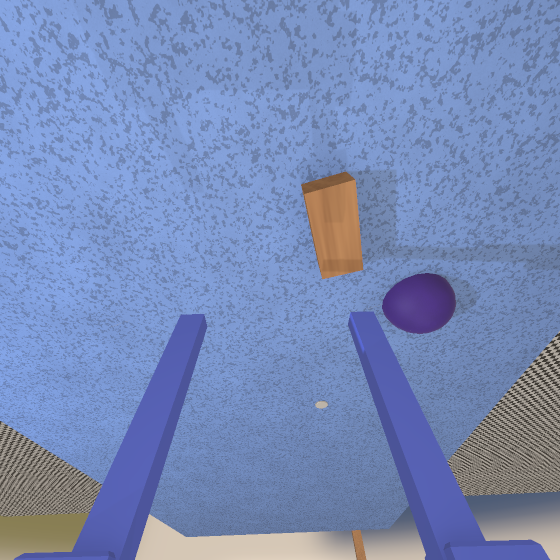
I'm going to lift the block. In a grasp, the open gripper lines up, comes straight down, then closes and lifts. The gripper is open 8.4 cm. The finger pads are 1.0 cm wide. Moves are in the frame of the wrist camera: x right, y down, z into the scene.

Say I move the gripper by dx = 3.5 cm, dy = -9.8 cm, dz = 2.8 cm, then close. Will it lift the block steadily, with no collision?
No

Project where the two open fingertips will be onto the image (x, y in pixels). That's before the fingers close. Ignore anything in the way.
(268, 174) and (386, 173)

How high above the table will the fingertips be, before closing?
1.2 cm
